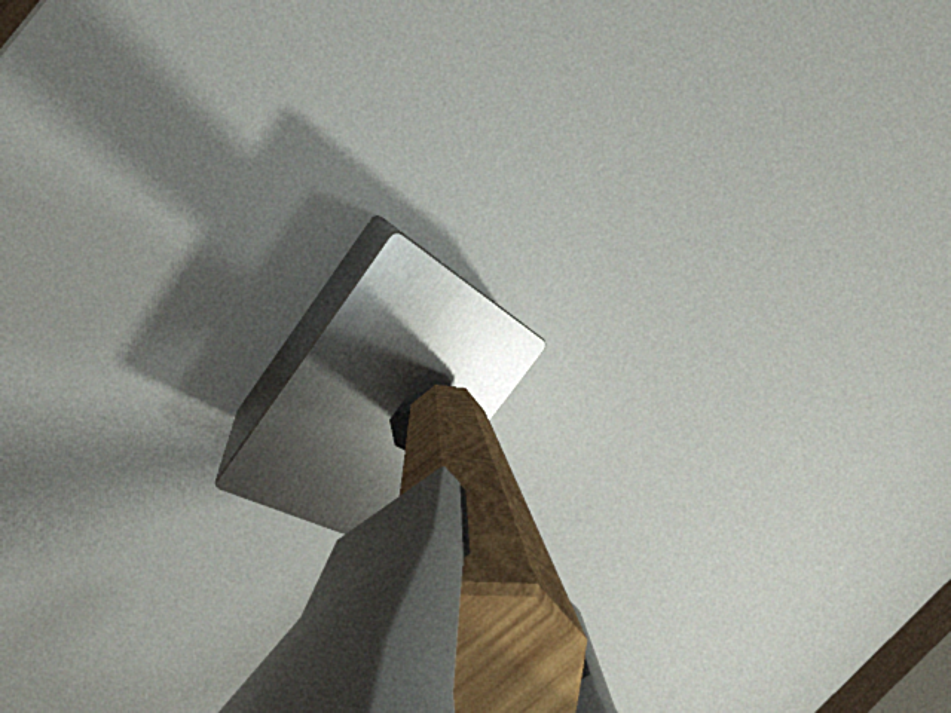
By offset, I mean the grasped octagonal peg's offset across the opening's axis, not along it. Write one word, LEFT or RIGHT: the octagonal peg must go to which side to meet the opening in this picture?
LEFT
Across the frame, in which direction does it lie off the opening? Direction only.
right
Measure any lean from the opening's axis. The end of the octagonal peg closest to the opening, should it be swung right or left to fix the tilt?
It should be swung left.
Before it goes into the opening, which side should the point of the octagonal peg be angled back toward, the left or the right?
It should be angled back toward the left.
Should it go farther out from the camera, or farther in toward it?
Farther out from the camera, 4.1 mm.
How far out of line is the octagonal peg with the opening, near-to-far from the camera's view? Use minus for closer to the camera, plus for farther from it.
-4.1 mm
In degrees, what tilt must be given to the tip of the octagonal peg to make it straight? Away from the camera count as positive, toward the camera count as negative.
-16.2°
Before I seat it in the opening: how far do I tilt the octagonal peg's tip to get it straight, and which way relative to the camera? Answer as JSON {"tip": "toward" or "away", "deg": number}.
{"tip": "toward", "deg": 16.2}
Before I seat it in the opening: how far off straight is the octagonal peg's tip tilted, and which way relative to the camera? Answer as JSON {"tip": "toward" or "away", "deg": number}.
{"tip": "away", "deg": 16.2}
